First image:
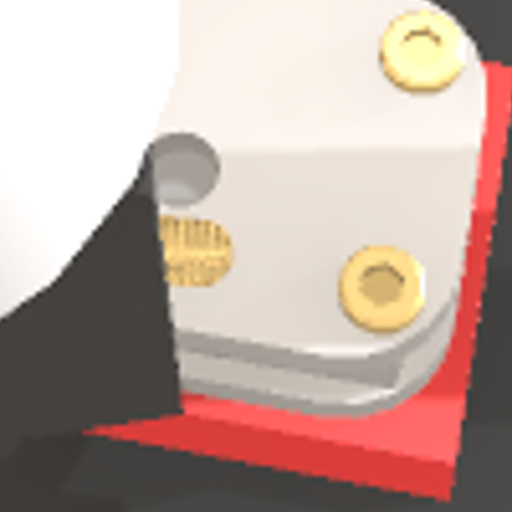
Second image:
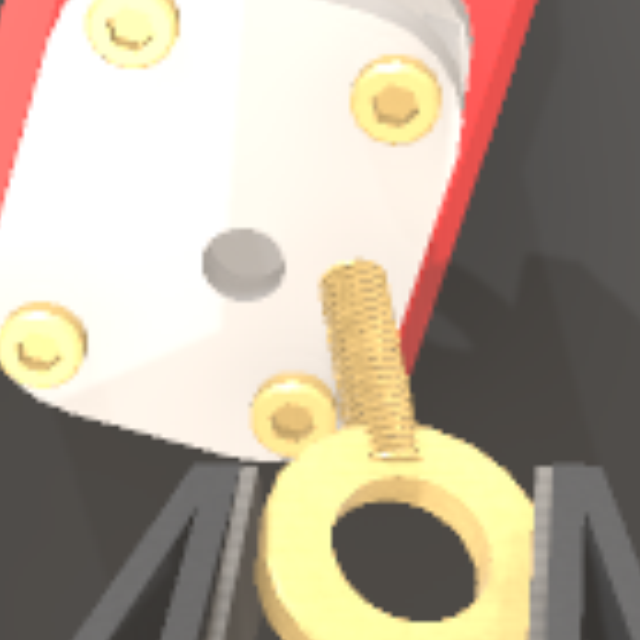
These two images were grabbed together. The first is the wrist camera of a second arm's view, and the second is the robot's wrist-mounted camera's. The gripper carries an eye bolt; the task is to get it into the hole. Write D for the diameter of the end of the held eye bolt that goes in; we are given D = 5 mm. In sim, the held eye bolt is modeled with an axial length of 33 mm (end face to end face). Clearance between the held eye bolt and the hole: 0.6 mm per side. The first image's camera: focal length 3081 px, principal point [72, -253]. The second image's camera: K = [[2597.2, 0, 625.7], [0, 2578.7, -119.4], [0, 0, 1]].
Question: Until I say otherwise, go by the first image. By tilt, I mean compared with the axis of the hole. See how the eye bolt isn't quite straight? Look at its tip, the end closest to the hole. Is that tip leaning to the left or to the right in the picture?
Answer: Right
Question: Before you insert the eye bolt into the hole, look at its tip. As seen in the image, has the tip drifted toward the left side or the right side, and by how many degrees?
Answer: The right side, 26 degrees
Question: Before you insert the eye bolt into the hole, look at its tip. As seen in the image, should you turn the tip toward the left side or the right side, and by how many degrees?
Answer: The left side, 26 degrees
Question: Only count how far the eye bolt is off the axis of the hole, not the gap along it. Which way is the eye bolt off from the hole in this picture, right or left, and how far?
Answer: Right, 1.3 mm
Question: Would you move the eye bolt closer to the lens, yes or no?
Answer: No
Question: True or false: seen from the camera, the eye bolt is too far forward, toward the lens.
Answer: True
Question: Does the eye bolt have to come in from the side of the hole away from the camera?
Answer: No
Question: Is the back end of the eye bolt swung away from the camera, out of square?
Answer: No
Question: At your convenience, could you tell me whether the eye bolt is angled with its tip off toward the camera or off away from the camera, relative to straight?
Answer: Away
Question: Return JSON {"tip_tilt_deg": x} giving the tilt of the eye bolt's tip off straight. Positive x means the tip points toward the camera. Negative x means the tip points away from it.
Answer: {"tip_tilt_deg": -15}
